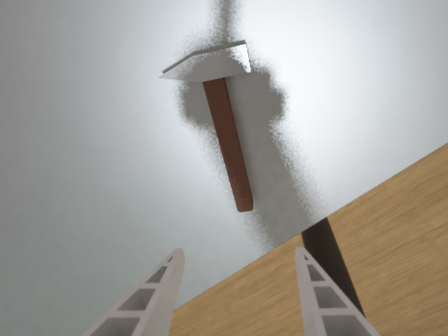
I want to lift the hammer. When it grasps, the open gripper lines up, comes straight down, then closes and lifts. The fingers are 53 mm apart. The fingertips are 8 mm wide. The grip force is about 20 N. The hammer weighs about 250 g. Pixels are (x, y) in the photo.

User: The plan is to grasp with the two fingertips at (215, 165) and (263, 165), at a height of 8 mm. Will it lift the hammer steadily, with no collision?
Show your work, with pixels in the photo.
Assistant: Way in: clear.
The fingers overlap it by 8 mm from their tips.
Width at the pads: 21 mm
Once gripped, the pads press on it about 10° from head-on.
Weight: about 250 g
Center of mass: (215, 75), 91 mm horizontally from the middle of where it's gripped
That's more twist than the pads can resist.
Answer: No
